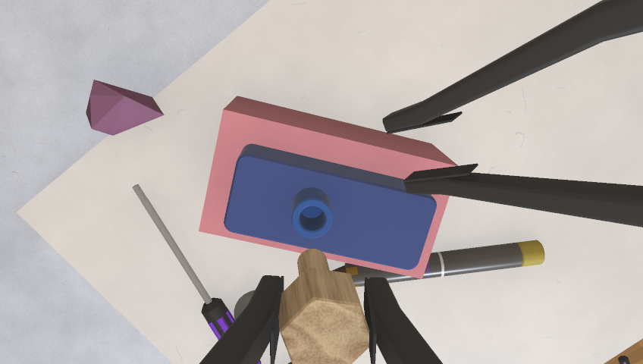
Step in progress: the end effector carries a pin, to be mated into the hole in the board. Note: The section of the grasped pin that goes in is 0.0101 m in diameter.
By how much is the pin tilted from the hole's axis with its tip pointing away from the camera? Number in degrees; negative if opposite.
-2
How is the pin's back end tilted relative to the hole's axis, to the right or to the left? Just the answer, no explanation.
Right
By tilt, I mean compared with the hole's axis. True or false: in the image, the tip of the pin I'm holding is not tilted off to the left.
False
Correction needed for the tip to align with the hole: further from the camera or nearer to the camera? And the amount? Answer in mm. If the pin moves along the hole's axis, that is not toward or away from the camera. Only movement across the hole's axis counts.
0 mm
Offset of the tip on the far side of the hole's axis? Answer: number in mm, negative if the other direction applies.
0
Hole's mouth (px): [312, 218]
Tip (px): [312, 262]
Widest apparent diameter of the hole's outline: 26 px
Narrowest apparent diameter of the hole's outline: 25 px
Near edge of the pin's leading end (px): [311, 248]
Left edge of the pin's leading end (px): [297, 263]
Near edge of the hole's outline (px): [311, 206]
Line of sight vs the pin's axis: 27 degrees
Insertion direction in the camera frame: [-0.05, -0.27, 0.96]
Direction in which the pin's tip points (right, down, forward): [-0.12, -0.30, 0.95]
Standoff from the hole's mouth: 43 mm
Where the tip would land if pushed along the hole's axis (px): [309, 218]
